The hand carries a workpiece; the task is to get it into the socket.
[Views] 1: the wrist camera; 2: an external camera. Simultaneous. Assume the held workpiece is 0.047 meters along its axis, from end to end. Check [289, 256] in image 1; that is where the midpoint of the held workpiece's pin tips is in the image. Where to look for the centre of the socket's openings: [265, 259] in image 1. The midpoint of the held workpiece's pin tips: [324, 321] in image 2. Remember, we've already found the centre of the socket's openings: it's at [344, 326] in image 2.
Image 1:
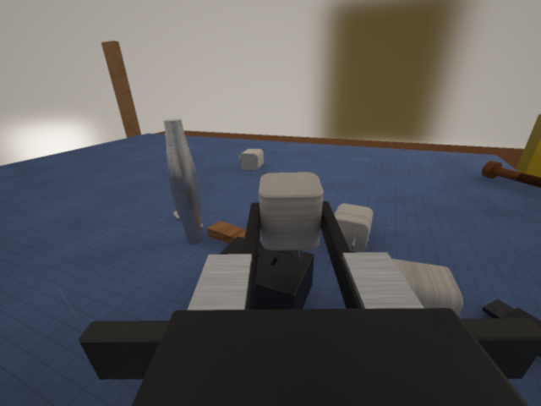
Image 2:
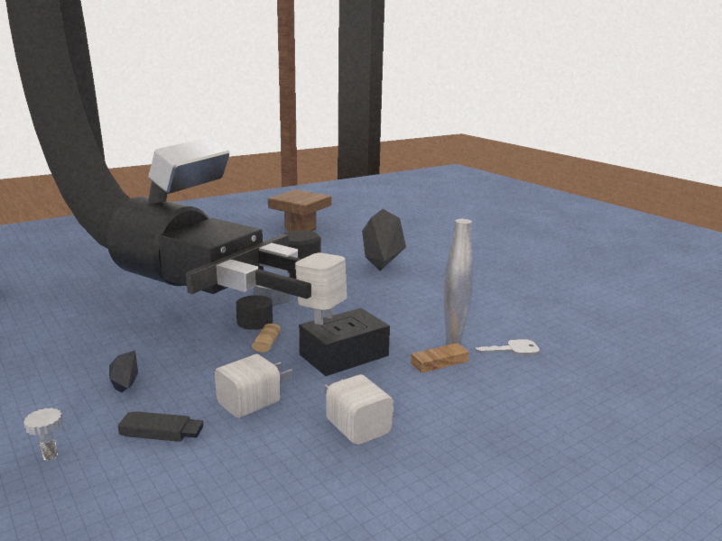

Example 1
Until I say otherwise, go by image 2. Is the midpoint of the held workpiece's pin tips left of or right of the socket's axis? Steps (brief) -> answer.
Leading end at [324, 321], socket at [344, 326]
Gap along the axis ≈ 7.9 mm
Pushed straight in, it lands at [324, 330]
Its miss has a component of 20.2 px left
Scale that way ≈ 1.34 px/mm
Offset = 20.2 / 1.34 = 15.1 mm
Answer: left
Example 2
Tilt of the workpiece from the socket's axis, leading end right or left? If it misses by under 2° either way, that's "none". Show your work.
Leading end at [324, 321]
30 mm back along its center line: [321, 282]
If it were straight, that would be at [323, 283]
The difference has a component of 2.2 px left
At about 1.4 px/mm, that's 2.2 / 1.4 = 1.6 mm
Its upper end leans asin(1.6 / 30) = 3° that way, so its leading end points right
Answer: right
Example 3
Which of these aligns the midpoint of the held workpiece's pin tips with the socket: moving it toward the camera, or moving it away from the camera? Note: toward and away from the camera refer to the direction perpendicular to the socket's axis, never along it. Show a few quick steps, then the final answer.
Image 2: leading end at [324, 321], socket at [344, 326]
Image 1: leading end at [289, 256], socket at [265, 259]
Let g be the gap along the axis, d the offset away from image 2's camera, and s the offset to the right in image 2
s ≈ -15.0 mm
In image 2 it looks 3.7 mm out along the axis: 0.9 g + 0.44 d + 0.01 s = 3.7
In image 1 it looks 14.1 mm across the axis (right is positive): -0.86 d - 0.51 s = 14.1
Solving: g = 7.9 mm, d = -7.5 mm
Answer: away
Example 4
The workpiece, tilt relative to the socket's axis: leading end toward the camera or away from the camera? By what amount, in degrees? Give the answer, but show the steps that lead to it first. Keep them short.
Leading end at [324, 321]
30 mm back along its center line: [321, 282]
If it were straight, that would be at [323, 283]
The difference has a component of 0.6 px away from the camera
At about 0.53 px/mm, that's 0.6 / 0.53 = 1.1 mm
Its upper end leans asin(1.1 / 30) = 2° that way, so its leading end points toward the camera
Answer: 2° toward
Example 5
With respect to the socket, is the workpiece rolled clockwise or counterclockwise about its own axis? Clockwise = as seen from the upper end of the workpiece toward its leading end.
counterclockwise
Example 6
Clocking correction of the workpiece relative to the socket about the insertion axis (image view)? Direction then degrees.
CW 23 deg
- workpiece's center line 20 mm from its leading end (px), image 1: [289, 228]
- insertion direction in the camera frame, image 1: [0.03, 0.90, 0.44]
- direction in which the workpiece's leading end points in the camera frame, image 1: [0.03, 0.87, 0.50]
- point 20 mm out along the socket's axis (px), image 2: [344, 302]
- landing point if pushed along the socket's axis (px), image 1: [289, 267]
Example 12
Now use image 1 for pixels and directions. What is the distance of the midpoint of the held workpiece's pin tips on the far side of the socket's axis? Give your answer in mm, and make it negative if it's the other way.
-8.3
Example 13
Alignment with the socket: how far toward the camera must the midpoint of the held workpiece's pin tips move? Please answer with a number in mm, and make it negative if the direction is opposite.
-8.3
